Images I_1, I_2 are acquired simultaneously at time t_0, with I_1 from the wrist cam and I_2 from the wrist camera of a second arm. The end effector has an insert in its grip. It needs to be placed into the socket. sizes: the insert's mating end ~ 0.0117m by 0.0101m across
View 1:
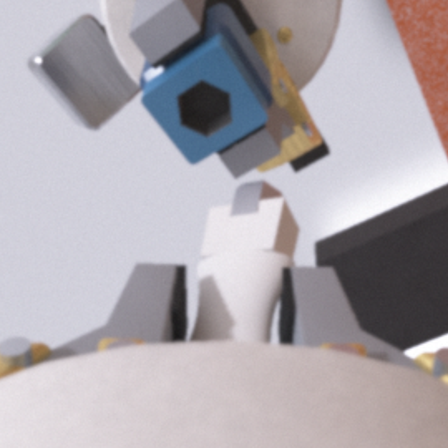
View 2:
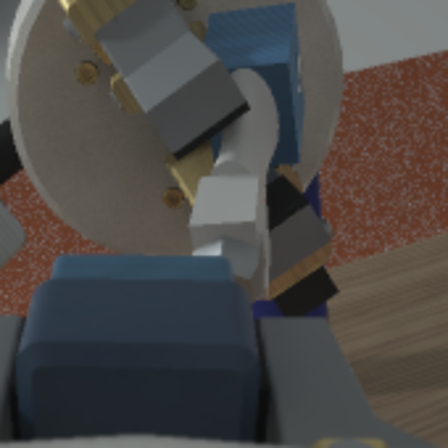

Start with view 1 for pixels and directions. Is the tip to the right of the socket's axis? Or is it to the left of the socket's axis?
Right
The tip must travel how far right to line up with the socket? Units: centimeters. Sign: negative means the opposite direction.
-1.26
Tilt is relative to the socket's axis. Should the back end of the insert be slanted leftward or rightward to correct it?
It should be slanted rightward.
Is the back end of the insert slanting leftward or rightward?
It slants leftward.
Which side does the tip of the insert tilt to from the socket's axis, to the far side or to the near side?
Near side
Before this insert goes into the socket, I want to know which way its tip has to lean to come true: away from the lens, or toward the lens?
Away from the lens
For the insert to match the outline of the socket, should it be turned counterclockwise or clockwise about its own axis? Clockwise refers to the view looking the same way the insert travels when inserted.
Counterclockwise
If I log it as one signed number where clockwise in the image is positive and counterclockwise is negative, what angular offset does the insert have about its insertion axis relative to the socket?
11°
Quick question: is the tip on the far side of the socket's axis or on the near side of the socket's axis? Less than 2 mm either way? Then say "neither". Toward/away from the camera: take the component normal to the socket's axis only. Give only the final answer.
Far side
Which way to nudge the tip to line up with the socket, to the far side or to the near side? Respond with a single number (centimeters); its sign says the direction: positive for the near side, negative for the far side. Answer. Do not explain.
+0.55
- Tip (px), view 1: (260, 195)
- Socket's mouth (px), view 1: (204, 109)
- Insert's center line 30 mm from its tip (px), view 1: (233, 318)
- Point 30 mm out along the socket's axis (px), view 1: (198, 179)
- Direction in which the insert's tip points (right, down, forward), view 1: [0.19, -0.86, 0.48]
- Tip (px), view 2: (224, 292)
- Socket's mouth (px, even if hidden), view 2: (142, 339)
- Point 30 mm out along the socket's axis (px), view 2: (146, 236)
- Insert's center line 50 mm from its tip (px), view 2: (253, 97)
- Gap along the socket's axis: 2.63 cm
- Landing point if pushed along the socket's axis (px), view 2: (234, 390)
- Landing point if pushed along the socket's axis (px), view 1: (258, 133)
